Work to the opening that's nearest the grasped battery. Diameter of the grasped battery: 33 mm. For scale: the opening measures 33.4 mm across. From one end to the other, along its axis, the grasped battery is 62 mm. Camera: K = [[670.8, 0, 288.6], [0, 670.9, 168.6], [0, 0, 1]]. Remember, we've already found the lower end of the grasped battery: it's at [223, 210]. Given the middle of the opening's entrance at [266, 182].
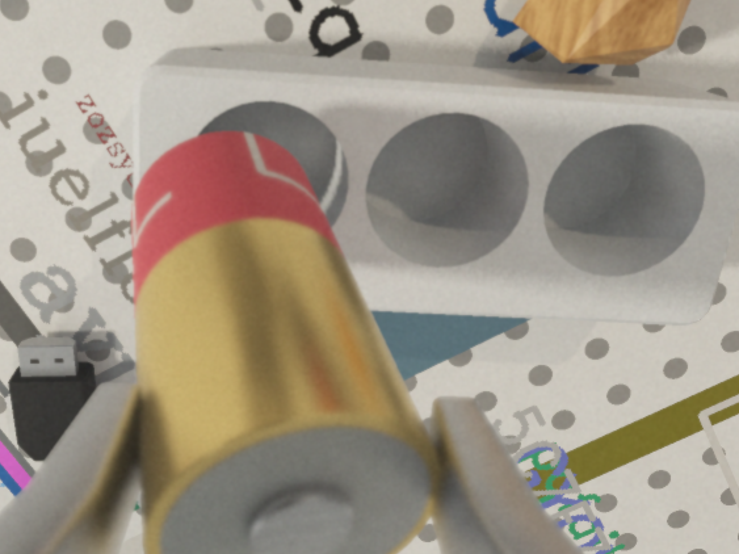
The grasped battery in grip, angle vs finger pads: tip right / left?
left
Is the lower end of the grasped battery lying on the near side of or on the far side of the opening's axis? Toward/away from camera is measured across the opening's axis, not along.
far side
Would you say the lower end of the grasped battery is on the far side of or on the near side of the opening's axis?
far side
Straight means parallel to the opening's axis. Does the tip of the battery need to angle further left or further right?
Further right
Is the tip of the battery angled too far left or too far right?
Too far left
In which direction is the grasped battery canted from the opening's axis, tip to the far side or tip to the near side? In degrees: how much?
near side, 12 degrees
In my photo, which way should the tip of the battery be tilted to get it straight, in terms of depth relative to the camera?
Away from the camera
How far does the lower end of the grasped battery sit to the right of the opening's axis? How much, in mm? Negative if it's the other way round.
-7.6
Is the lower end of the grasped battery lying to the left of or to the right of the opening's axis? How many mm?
left, 7.6 mm
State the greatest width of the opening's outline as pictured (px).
166 px
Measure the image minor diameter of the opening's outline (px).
156 px
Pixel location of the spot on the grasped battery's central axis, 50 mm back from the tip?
[279, 437]
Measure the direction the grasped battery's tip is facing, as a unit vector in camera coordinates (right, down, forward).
[-0.22, -0.50, 0.84]
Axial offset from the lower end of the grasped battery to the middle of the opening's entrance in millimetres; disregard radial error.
12.6 mm
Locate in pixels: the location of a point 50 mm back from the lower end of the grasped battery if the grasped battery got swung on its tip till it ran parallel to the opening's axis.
[192, 366]
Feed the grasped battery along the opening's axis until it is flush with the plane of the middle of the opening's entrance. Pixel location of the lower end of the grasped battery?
[227, 188]
